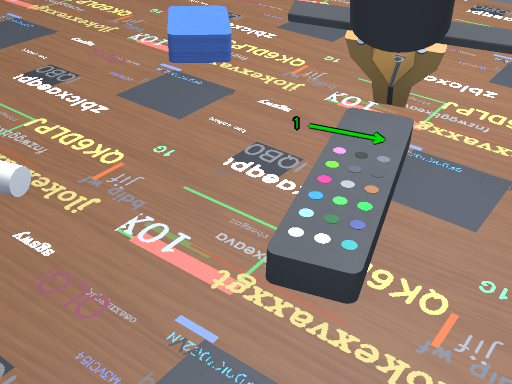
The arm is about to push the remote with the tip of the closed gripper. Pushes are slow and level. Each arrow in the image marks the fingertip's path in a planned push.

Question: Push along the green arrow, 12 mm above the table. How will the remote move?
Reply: It slides, and turns clockwise by about 25° (seen from above).
